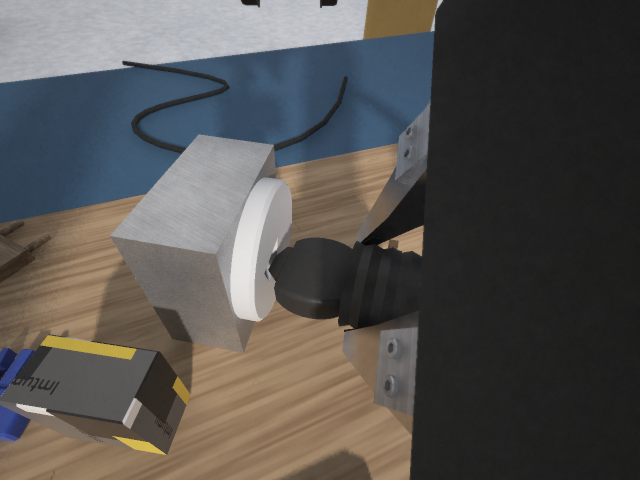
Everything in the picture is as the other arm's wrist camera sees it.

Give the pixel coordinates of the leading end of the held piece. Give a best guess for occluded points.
[272, 266]

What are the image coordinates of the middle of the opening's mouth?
[272, 263]

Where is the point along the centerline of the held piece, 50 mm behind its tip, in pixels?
[387, 290]

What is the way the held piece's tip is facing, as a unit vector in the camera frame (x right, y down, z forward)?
[-0.96, -0.18, 0.22]

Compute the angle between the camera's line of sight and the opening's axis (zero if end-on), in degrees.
77.4 deg

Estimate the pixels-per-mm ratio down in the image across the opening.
2.3

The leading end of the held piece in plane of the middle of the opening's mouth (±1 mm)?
yes

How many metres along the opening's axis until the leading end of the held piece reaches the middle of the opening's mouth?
0.0008 m

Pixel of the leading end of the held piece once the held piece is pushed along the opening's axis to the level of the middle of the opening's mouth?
[270, 265]

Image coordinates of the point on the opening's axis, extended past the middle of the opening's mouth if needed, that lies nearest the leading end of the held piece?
[273, 263]

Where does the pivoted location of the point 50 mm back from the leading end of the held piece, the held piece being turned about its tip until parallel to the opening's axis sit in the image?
[387, 286]

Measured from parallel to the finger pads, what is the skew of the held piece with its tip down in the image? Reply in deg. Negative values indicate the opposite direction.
-5.1

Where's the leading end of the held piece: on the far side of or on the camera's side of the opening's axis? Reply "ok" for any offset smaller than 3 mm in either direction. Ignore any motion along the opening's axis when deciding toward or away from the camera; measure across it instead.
ok

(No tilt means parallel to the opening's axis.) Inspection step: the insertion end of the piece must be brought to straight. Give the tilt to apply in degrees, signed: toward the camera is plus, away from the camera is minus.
7.3°

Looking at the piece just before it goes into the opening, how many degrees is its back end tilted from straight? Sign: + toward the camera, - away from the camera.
+7.3°
